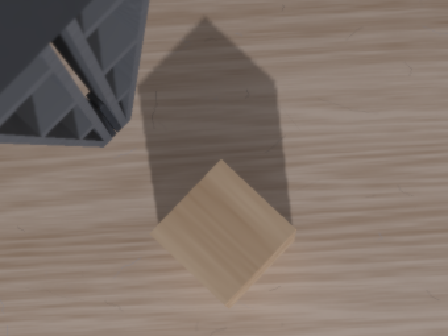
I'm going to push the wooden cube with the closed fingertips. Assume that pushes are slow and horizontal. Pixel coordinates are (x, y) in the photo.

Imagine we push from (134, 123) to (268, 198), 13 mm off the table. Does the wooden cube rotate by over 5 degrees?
Yes.
